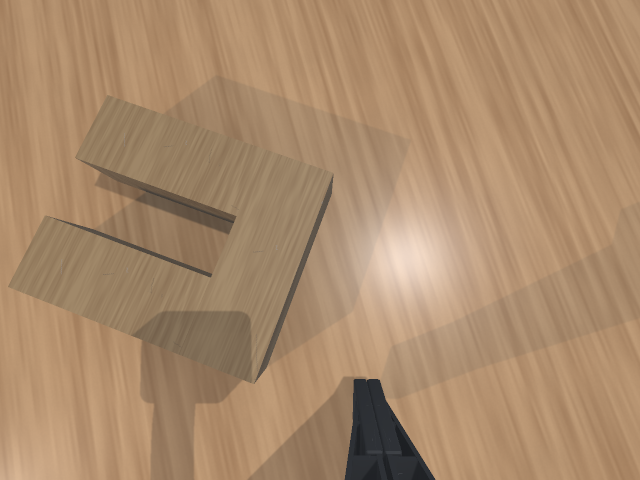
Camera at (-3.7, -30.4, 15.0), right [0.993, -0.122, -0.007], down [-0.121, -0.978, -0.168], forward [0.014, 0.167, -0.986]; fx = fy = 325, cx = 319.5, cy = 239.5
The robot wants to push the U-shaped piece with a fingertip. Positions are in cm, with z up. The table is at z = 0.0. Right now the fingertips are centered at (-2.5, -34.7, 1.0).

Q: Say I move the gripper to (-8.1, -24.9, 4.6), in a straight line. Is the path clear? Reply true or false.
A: false
